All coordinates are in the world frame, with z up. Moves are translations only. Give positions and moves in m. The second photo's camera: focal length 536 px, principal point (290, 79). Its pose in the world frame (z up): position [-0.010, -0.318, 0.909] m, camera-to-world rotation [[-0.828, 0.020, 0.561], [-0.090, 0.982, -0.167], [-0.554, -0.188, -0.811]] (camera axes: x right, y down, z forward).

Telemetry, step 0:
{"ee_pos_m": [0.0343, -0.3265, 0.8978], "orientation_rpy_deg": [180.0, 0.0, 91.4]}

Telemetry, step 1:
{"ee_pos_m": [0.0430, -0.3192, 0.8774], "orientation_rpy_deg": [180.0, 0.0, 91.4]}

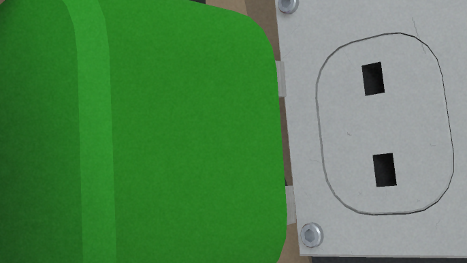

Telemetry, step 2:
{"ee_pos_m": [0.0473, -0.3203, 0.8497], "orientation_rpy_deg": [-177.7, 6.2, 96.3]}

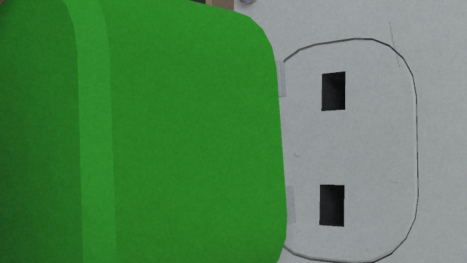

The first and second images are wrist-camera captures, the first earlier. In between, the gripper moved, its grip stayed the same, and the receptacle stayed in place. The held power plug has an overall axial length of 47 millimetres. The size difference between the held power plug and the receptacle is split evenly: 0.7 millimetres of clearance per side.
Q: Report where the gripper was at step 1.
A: [0.0430, -0.3192, 0.8774]
